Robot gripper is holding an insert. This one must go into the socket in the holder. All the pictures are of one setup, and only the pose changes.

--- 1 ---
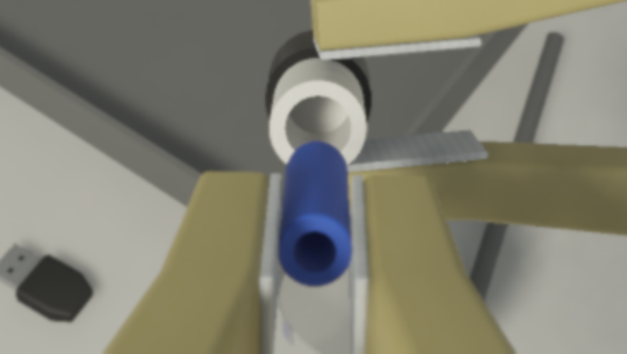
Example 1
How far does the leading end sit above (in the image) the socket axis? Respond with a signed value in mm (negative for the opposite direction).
0.0
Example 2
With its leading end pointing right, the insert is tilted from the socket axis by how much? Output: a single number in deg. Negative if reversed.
0
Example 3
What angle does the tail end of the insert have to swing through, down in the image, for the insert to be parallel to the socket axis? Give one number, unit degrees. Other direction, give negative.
0
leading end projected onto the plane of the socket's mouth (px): (317, 128)
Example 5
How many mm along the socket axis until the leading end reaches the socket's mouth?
Unclear when looking along the axis: roughly 12 to 34 mm. A look from the side would settle it.

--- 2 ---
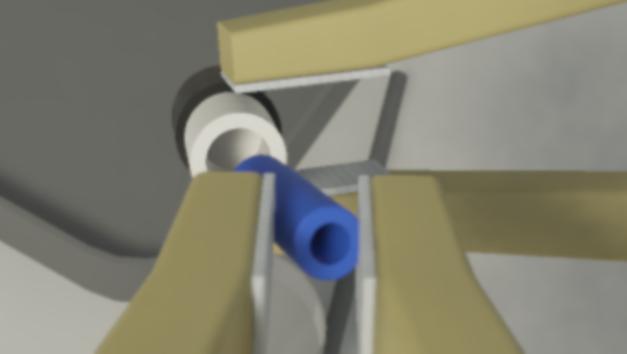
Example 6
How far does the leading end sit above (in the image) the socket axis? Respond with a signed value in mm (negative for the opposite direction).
+2.6
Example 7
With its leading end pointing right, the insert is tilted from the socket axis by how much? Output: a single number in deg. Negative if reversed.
-8
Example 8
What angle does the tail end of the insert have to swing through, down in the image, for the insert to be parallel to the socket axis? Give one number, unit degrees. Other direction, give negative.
+2
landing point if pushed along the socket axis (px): (243, 143)
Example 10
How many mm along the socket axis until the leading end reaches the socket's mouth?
Unclear when looking along the axis: roughly 14 to 36 mm. A look from the side would settle it.
